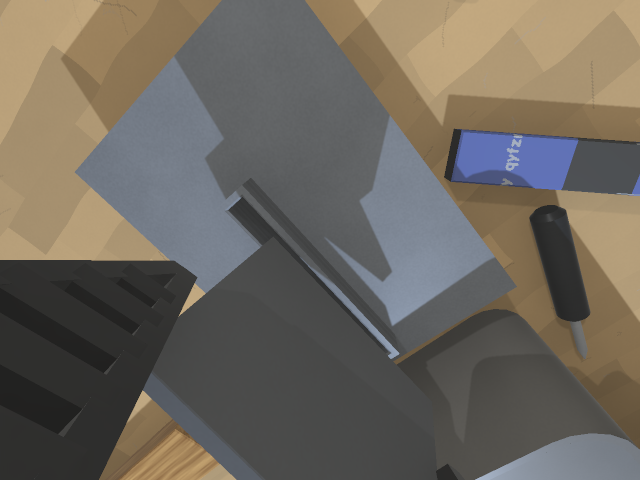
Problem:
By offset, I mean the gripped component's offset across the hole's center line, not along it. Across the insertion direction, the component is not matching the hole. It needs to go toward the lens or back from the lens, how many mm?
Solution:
Toward the lens, 6.7 mm.

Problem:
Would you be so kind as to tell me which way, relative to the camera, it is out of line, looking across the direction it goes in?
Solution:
Away from the camera

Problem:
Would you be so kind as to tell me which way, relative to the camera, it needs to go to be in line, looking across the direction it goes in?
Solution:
Toward the camera

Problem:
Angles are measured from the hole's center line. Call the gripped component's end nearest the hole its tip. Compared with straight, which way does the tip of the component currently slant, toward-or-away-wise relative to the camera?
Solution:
Away from the camera

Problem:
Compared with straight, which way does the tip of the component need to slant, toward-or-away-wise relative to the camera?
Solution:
Toward the camera

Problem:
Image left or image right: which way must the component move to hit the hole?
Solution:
Image left

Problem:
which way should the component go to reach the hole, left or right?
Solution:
left

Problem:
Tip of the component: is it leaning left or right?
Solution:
Right.

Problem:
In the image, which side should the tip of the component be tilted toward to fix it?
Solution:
Left

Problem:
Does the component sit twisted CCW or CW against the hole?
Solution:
It sits twisted 5° CCW.

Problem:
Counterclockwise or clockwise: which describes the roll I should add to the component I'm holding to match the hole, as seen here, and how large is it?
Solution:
Clockwise, 5°.

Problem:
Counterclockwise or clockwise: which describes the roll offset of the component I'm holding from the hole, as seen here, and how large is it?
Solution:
Counterclockwise, 5°.
